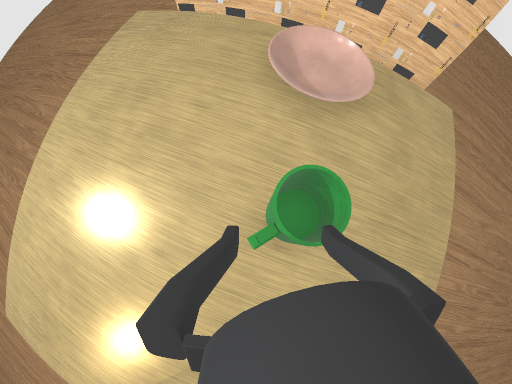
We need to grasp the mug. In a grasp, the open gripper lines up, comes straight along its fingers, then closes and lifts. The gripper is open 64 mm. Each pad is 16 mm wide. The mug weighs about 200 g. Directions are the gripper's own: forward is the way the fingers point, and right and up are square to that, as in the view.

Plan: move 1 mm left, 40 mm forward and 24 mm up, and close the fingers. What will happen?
It's held firmly, and lifts cleanly.

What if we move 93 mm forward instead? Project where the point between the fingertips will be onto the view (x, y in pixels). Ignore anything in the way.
[271, 201]

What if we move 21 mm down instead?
[279, 259]

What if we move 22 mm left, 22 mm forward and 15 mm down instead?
[252, 240]

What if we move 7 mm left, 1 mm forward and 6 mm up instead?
[272, 227]

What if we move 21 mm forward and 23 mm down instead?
[277, 249]

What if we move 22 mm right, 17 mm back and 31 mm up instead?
[319, 202]

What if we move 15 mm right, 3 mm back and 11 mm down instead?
[300, 249]

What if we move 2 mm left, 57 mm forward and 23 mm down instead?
[271, 232]
